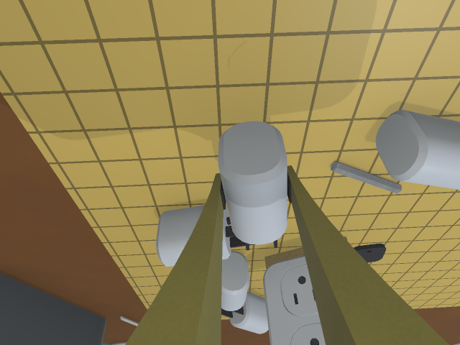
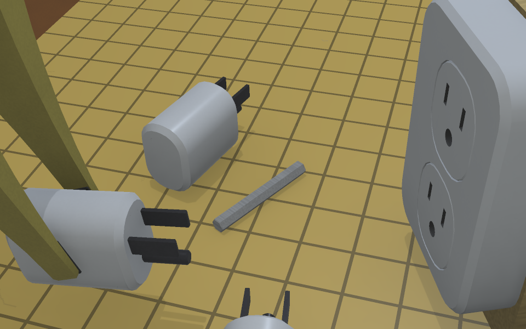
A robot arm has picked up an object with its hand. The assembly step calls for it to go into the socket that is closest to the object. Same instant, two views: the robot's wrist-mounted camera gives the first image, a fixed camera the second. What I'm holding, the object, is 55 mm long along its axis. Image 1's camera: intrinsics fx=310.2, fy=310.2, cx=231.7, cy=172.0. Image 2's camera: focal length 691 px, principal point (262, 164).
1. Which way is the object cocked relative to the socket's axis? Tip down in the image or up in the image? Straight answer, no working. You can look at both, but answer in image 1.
Down
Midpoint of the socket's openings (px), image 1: (303, 288)
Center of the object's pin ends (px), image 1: (260, 234)
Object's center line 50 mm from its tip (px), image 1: (251, 155)
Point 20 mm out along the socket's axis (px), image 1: (294, 278)
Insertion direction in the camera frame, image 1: [0.43, 0.58, 0.69]
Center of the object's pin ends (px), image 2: (186, 244)
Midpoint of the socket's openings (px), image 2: (434, 216)
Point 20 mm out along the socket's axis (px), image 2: (373, 223)
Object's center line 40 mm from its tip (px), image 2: (68, 237)
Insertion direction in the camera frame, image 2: [0.99, -0.11, 0.09]
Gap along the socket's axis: 80.0 mm
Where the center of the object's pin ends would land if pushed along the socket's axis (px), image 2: (432, 214)
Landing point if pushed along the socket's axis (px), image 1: (305, 287)

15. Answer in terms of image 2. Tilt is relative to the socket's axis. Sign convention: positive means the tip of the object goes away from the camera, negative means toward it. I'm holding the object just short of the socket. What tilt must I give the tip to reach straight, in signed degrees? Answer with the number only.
16

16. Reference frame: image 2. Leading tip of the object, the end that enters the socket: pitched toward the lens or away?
Toward the lens
